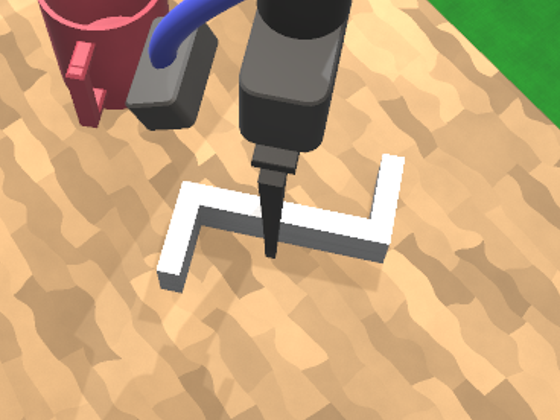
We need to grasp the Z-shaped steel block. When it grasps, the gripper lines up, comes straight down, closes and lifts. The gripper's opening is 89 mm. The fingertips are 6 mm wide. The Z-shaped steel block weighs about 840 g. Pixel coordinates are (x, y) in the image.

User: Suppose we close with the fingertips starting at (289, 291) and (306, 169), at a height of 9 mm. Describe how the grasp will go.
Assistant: It's held firmly, and lifts cleanly.
